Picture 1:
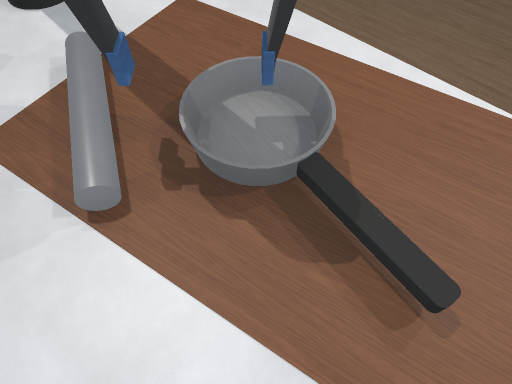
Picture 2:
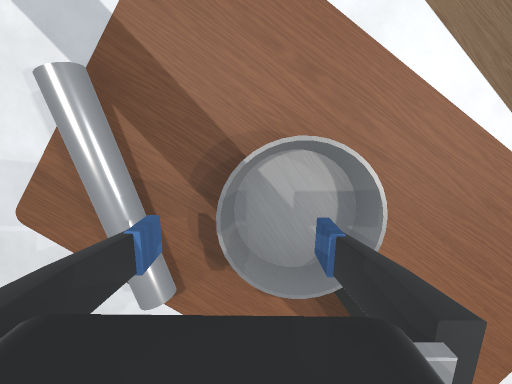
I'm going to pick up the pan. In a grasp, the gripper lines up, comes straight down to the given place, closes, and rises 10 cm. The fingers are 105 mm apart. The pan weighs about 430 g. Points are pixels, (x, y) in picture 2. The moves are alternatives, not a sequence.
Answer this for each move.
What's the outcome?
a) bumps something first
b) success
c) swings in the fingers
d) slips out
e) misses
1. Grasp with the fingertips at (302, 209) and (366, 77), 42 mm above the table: e
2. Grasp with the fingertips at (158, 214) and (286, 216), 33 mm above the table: c
